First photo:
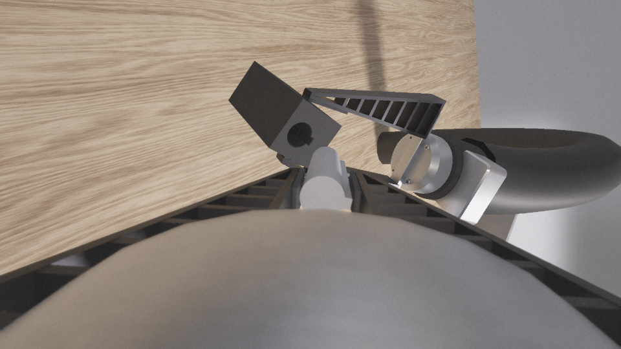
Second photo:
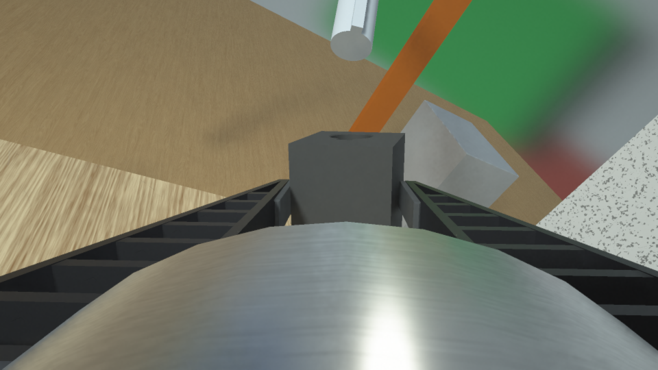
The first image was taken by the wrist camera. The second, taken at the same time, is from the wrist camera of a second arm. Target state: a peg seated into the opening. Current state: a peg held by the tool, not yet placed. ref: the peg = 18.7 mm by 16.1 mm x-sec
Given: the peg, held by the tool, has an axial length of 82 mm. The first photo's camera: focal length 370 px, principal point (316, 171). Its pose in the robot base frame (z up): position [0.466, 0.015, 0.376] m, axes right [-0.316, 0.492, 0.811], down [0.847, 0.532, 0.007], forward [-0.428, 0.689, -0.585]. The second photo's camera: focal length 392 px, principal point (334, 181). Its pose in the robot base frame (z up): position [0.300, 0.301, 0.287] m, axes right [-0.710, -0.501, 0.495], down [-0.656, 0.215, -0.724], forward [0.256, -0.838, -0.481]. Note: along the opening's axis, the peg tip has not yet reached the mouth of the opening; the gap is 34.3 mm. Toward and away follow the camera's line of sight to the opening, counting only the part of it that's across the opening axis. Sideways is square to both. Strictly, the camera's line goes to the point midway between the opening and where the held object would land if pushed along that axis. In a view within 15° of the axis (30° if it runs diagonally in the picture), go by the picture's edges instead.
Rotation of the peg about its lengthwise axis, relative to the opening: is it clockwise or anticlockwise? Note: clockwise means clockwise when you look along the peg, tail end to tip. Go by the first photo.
Anticlockwise
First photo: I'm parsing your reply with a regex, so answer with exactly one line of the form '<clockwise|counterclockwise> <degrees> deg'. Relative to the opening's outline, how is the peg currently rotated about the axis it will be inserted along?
counterclockwise 24 deg
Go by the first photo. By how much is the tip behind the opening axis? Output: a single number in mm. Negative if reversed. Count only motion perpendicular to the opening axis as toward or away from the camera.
0
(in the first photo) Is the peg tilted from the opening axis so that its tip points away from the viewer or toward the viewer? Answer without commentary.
Away
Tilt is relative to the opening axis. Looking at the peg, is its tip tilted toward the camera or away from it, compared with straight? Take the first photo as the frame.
away
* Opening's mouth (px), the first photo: (299, 135)
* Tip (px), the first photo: (325, 160)
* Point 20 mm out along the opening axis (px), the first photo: (314, 149)
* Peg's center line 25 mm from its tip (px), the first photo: (324, 168)
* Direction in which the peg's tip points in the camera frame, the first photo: [0.04, -0.19, 0.98]
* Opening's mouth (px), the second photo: (351, 135)
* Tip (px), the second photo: (351, 46)
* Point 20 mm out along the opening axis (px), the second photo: (351, 84)
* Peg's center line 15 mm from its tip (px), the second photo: (355, 17)
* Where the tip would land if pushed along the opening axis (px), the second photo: (350, 135)
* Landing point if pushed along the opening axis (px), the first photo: (299, 135)
